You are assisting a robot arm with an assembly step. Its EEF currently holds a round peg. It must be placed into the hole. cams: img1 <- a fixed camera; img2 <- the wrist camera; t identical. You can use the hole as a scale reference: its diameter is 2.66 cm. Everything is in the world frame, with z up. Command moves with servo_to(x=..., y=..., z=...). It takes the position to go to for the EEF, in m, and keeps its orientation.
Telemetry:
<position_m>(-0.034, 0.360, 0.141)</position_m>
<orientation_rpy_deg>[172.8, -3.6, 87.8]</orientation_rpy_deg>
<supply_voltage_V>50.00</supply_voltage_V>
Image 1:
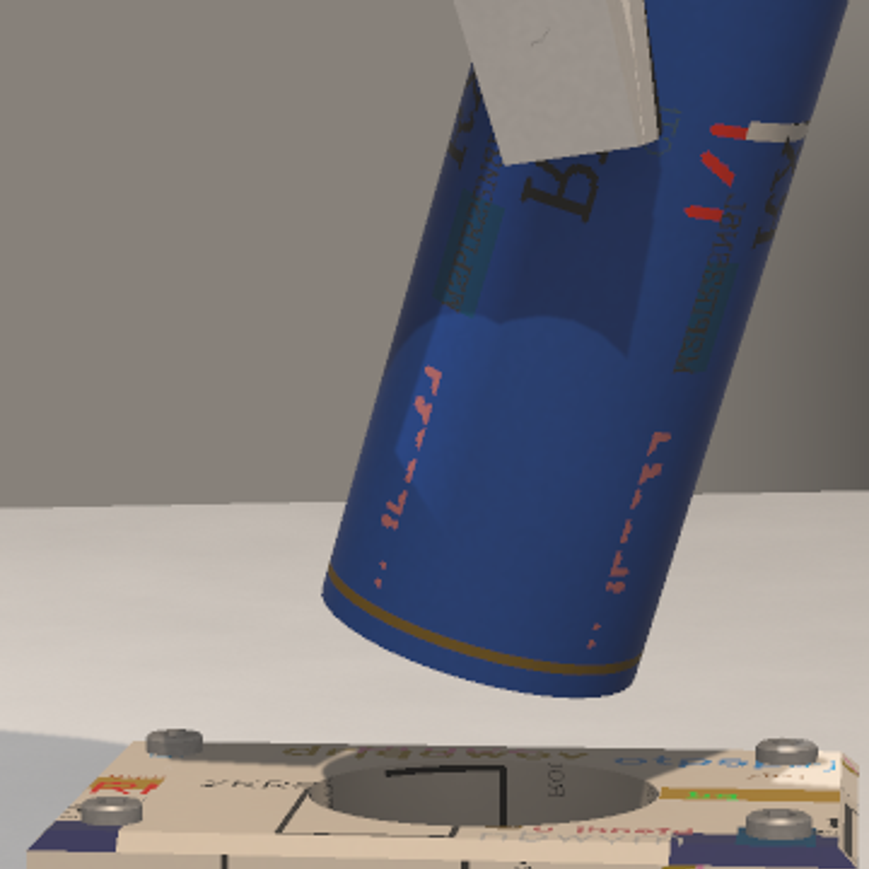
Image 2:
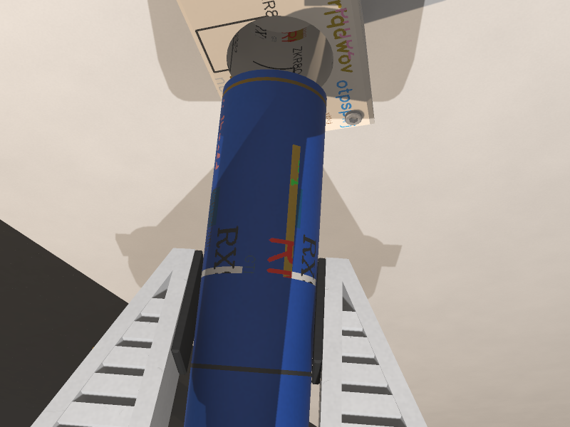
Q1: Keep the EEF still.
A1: servo_to(x=-0.034, y=0.360, z=0.141)
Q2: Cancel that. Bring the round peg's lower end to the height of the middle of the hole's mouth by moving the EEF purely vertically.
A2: servo_to(x=-0.034, y=0.360, z=0.128)
